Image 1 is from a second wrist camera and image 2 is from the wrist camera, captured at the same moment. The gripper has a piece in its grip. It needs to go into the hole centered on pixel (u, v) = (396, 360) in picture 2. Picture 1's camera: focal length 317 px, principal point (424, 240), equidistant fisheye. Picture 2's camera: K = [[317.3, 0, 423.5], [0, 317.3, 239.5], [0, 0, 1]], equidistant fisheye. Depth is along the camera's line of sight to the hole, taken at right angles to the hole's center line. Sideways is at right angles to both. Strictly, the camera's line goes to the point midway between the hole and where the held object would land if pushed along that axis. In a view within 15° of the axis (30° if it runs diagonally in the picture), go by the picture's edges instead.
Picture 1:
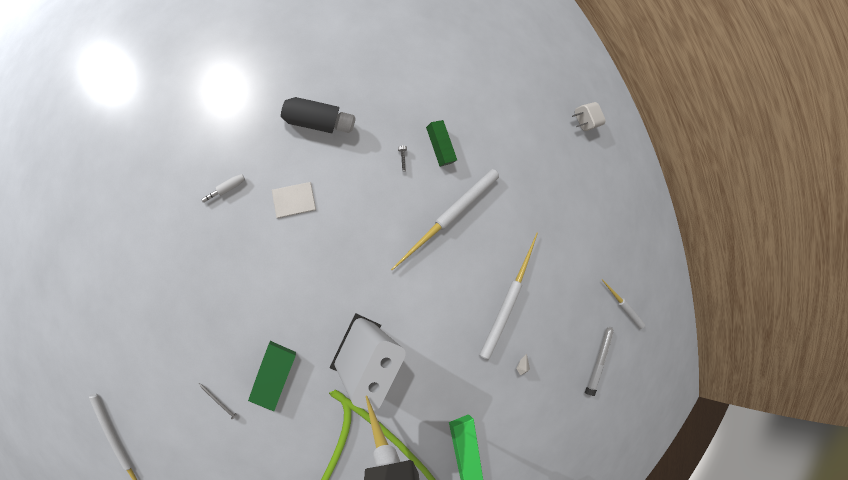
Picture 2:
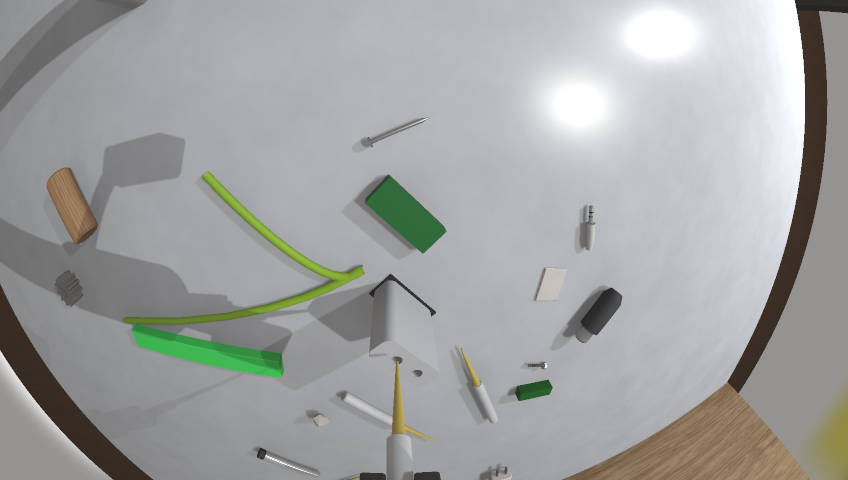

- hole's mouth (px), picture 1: (373, 387)
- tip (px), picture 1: (366, 396)
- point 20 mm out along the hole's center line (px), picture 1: (384, 402)
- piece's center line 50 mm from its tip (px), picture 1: (383, 450)
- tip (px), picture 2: (397, 361)
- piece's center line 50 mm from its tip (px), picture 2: (398, 436)
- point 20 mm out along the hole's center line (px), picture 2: (397, 387)
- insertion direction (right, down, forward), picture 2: [-0.08, -0.44, 0.90]
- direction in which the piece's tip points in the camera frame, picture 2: [-0.08, -0.32, 0.94]
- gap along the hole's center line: 0.0070 m
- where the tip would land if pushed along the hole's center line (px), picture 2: (397, 352)
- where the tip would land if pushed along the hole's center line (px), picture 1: (363, 391)
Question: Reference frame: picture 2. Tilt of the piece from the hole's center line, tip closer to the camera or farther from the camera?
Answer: farther
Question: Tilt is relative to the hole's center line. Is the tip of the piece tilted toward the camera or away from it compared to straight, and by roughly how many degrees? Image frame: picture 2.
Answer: Away from the camera, 7°
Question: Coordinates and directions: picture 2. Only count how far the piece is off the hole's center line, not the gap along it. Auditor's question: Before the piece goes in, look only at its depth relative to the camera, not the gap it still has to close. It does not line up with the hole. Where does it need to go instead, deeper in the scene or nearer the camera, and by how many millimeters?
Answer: Deeper in the scene, 6.7 mm
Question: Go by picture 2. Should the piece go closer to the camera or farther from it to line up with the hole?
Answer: Farther
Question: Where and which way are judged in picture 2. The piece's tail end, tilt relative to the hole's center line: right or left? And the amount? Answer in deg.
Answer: 0 degrees
